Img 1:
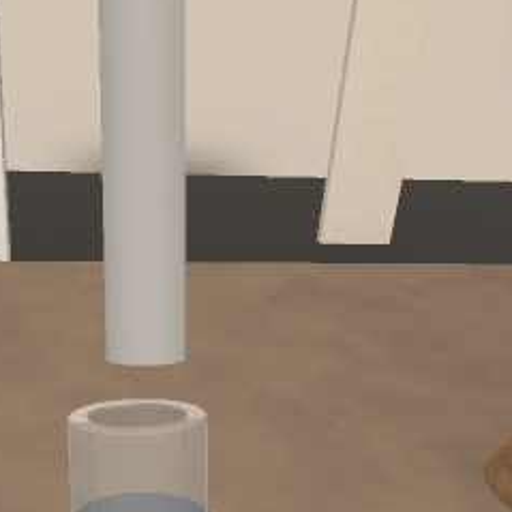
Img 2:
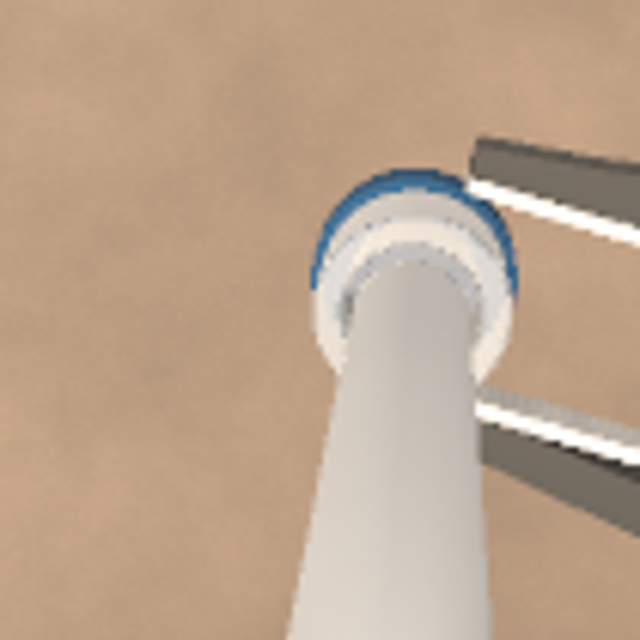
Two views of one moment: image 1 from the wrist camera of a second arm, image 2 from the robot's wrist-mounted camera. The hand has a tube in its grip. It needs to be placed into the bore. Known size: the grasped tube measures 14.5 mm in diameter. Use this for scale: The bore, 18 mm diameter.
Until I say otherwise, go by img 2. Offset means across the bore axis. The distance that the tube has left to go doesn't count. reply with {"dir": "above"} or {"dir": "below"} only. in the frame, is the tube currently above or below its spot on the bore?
{"dir": "above"}
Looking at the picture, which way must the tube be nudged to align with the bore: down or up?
Down
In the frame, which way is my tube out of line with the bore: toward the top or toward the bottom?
top
